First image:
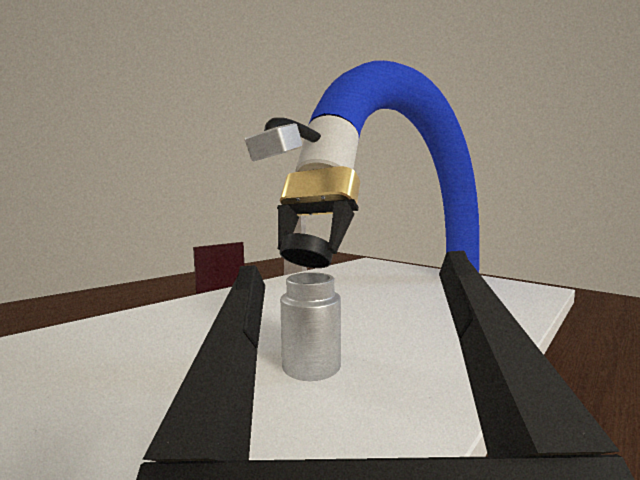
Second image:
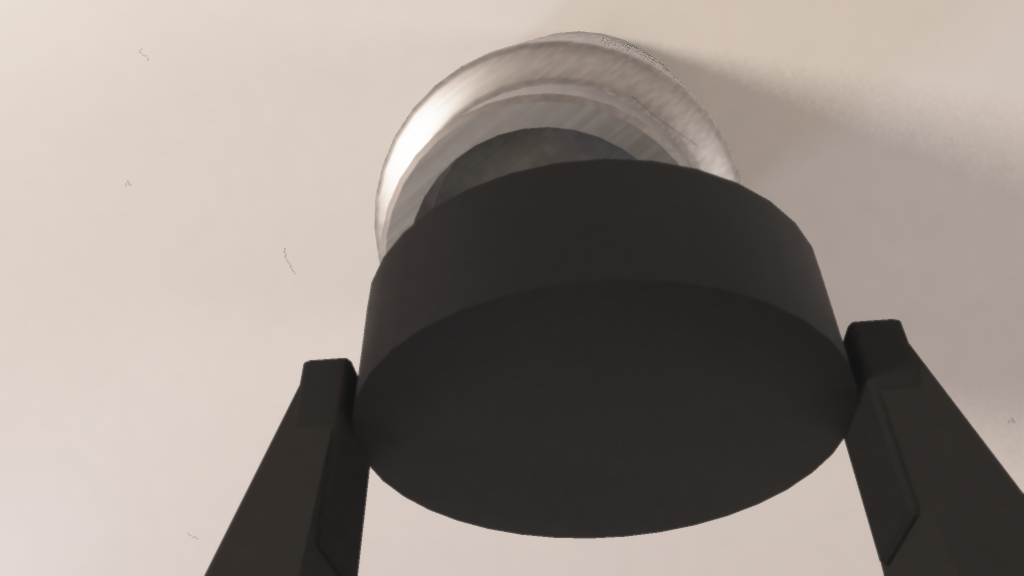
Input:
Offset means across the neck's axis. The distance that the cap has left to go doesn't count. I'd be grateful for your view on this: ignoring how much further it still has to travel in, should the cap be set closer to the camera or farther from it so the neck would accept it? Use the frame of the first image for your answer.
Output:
closer
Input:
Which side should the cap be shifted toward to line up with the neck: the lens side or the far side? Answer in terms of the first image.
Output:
the lens side
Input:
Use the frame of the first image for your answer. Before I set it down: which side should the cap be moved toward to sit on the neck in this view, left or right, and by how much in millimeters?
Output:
Right, 5.5 millimeters
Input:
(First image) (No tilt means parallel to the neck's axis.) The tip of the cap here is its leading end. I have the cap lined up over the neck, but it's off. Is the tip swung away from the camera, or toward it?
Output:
Toward the camera.
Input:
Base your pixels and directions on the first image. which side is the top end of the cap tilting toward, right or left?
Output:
right
